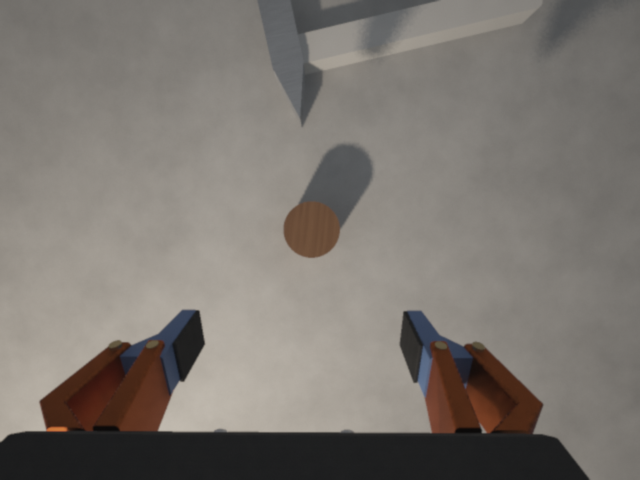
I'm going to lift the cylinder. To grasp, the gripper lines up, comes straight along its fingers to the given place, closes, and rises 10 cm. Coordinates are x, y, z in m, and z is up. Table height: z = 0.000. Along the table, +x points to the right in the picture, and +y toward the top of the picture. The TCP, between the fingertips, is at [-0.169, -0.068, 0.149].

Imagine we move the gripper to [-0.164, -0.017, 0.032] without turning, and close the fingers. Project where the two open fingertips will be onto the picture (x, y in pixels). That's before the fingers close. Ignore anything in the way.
[259, 221] and [371, 222]

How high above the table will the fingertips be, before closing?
0.032 m

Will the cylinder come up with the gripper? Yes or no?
Yes

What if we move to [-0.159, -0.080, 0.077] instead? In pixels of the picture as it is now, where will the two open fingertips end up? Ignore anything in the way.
[255, 305] and [388, 306]

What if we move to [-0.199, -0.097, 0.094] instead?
[194, 336] and [337, 337]

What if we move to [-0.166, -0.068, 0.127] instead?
[224, 312] and [397, 313]

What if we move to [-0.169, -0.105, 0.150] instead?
[205, 397] and [401, 398]

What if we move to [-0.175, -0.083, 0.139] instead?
[200, 346] and [384, 347]

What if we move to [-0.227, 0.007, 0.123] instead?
[116, 184] and [292, 184]

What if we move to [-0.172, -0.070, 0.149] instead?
[198, 330] and [396, 331]

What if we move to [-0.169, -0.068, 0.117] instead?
[224, 307] and [387, 308]
